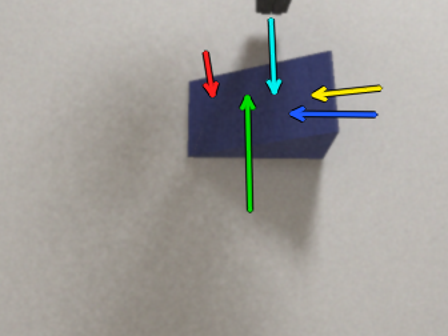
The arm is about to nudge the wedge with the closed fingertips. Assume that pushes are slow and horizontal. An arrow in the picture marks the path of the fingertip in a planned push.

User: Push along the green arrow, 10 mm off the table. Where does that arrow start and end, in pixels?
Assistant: From (250, 210) to (247, 97)

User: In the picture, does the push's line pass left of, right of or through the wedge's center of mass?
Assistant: Left of it

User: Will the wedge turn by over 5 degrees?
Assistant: Yes.
